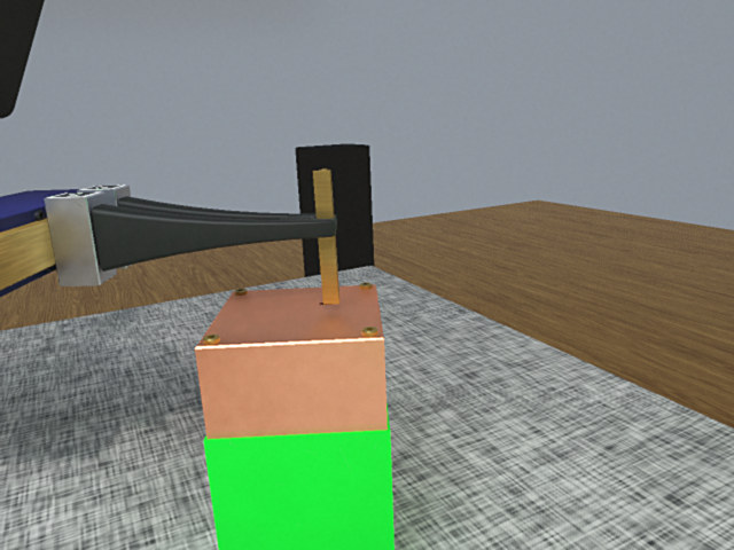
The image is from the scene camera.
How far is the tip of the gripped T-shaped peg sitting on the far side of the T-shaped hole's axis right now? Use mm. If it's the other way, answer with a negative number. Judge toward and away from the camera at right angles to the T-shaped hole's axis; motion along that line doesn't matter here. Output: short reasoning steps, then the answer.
Leading end at (332, 301), T-shaped hole at (328, 301)
Gap along the axis ≈ 4.0 mm
Pushed straight in, it lands at (333, 309)
Its miss has a component of 8.1 px toward the camera
Scale that way ≈ 0.69 px/mm
Offset = 8.1 / 0.69 = 11.7 mm
=> -11.7
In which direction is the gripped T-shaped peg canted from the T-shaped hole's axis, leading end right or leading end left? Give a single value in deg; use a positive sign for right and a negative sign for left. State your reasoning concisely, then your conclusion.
Leading end at (332, 301)
50 mm back along its center line: (324, 192)
If it were straight, that would be at (326, 192)
The difference has a component of 1.4 px left
At about 2.31 px/mm, that's 1.4 / 2.31 = 0.6 mm
Its back end leans asin(0.6 / 50) = 1° that way, so its leading end points right
=> 1
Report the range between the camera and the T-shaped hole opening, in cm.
27.2 cm
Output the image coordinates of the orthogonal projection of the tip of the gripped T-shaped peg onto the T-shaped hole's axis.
(327, 294)
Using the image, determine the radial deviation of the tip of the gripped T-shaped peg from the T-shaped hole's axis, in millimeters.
11.9 mm
